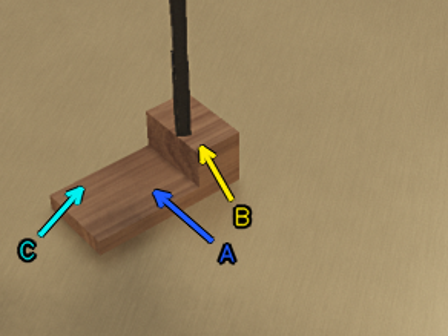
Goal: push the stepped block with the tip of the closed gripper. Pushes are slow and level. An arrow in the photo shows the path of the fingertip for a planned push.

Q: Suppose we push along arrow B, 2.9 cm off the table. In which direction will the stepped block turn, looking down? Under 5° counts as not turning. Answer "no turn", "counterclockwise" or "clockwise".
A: counterclockwise
